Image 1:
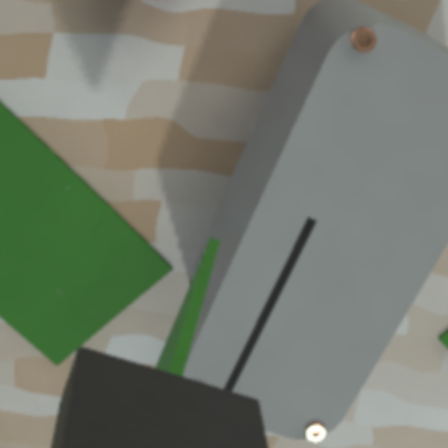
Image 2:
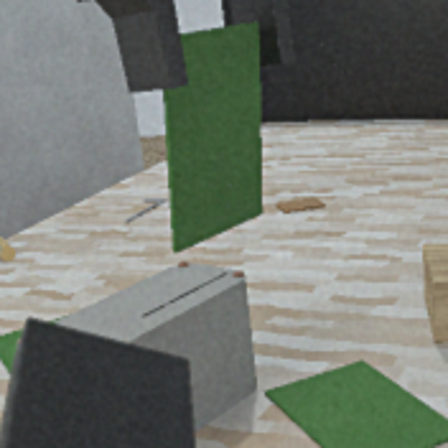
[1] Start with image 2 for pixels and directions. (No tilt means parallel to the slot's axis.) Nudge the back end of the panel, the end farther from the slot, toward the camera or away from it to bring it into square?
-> Away from it

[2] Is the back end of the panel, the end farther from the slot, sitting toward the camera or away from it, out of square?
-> Toward the camera

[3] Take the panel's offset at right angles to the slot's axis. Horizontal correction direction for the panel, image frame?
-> left

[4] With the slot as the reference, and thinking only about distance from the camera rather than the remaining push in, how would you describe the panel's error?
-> Closer to the camera than the target

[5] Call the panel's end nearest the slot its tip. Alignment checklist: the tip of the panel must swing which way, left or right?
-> right

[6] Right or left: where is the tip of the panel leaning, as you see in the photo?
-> left
